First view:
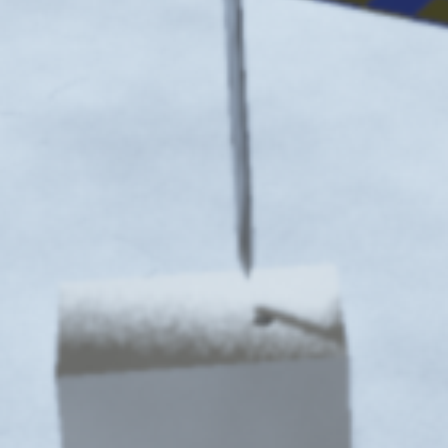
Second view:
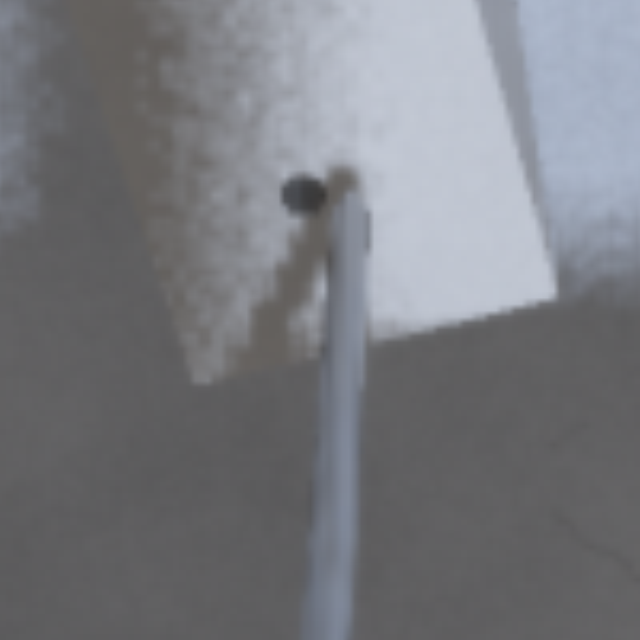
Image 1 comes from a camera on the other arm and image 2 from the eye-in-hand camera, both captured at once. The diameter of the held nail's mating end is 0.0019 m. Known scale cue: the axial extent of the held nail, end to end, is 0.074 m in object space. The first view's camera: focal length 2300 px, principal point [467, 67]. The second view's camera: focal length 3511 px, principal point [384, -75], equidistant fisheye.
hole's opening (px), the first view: [263, 320]
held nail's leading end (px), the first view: [247, 279]
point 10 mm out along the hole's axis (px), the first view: [259, 243]
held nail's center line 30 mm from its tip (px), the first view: [234, 43]
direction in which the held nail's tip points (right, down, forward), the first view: [0.00, 0.87, 0.49]
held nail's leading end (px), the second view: [352, 190]
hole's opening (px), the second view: [303, 196]
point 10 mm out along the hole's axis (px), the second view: [303, 292]
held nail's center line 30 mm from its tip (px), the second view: [332, 524]
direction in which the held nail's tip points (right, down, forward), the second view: [0.02, -0.39, 0.92]
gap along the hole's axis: 3.6 mm
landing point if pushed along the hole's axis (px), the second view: [351, 157]
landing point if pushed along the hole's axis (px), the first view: [248, 307]

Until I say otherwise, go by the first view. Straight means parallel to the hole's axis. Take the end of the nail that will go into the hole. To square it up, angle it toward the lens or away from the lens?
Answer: Toward the lens

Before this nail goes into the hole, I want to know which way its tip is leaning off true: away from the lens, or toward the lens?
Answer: Away from the lens

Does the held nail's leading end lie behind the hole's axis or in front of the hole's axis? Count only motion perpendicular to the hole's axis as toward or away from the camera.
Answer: behind

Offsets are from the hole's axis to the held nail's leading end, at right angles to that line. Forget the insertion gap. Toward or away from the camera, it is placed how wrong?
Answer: Too far away from the camera

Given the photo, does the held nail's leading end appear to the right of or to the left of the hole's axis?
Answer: left

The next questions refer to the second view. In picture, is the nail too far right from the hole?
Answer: Yes
